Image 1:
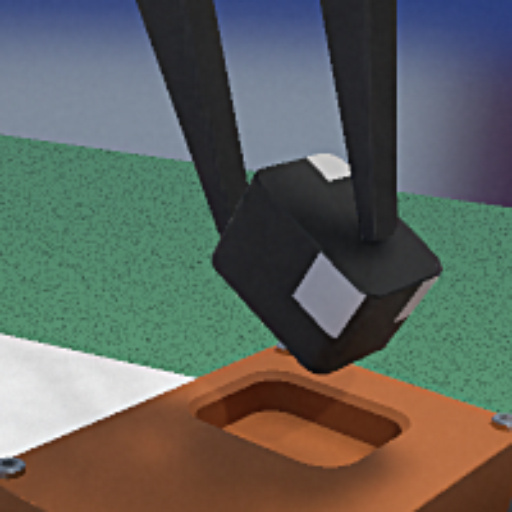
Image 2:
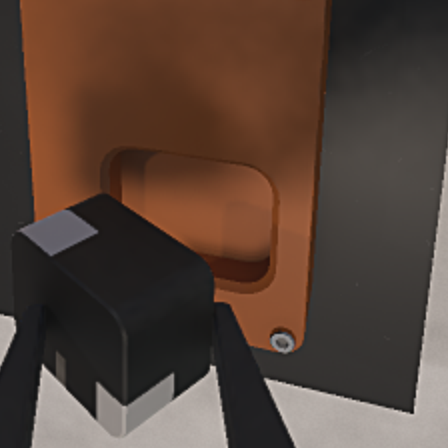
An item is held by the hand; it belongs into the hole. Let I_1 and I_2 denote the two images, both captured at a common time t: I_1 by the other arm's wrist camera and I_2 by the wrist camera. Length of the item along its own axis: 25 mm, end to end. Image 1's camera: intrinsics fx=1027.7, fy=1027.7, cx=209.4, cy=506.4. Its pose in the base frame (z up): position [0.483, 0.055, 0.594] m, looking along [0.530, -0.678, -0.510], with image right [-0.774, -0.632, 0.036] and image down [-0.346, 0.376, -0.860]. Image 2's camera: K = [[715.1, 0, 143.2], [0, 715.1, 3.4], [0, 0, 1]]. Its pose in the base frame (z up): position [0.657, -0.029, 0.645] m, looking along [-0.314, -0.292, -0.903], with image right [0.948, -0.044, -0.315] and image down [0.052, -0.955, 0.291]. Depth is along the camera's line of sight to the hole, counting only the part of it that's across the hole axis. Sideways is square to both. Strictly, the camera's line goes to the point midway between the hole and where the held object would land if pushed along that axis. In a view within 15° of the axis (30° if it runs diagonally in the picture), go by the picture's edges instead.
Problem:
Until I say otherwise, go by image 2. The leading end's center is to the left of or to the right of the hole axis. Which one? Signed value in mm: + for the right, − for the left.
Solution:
-1.7
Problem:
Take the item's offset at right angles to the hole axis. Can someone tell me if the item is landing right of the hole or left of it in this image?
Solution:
It's landing left of it.
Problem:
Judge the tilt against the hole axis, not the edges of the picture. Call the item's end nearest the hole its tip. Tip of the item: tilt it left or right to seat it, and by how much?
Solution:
Left by 28°
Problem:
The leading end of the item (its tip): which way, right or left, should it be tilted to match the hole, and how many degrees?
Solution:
Left, 28°
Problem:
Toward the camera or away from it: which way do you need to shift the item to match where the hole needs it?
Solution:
Away
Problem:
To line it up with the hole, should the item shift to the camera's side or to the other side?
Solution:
the other side
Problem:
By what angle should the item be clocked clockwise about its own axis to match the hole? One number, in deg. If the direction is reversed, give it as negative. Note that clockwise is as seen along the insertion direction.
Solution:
-1
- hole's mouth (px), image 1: (298, 414)
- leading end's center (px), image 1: (299, 302)
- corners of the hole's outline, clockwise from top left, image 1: (182, 408), (271, 368), (414, 420), (330, 469)
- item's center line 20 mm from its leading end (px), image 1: (340, 237)
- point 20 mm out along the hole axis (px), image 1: (305, 338)
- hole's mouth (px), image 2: (186, 220)
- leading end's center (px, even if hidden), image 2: (150, 278)
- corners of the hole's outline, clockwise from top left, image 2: (105, 148), (273, 174), (267, 293), (109, 260)
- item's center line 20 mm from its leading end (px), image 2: (81, 319)
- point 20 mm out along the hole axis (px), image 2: (164, 266)
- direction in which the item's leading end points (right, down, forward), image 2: [0.75, -0.19, 0.64]
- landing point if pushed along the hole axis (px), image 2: (185, 207)
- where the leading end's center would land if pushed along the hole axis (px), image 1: (289, 419)
